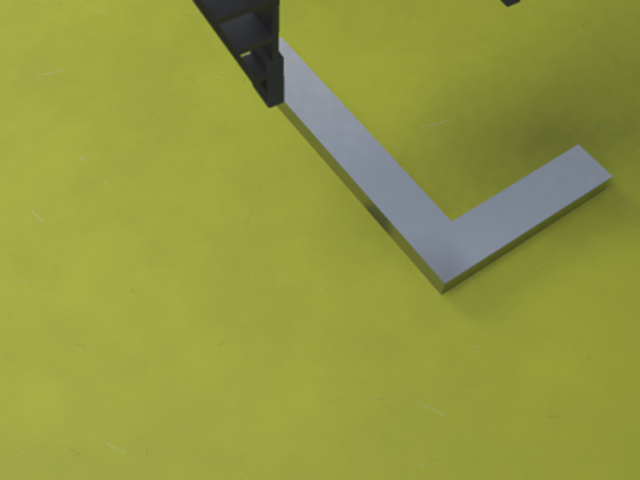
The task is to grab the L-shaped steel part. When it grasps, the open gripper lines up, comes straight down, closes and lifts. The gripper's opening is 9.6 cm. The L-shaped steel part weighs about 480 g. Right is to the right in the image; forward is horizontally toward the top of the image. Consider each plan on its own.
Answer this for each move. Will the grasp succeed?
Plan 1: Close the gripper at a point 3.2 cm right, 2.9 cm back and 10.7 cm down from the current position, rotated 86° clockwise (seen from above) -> No.
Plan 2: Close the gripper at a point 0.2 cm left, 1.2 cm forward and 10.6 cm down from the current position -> Yes.
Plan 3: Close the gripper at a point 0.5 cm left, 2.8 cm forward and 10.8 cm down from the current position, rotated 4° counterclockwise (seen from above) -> Yes.
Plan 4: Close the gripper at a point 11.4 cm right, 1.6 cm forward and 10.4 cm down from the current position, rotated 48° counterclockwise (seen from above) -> No.
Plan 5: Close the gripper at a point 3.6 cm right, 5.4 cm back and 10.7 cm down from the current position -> No.
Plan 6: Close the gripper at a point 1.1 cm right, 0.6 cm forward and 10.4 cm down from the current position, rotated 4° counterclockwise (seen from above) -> Yes.
